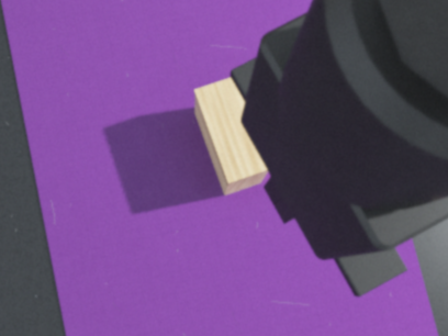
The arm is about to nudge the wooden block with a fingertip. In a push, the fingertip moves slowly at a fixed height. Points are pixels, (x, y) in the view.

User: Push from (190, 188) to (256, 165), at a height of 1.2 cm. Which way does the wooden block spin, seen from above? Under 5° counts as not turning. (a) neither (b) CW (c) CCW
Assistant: c
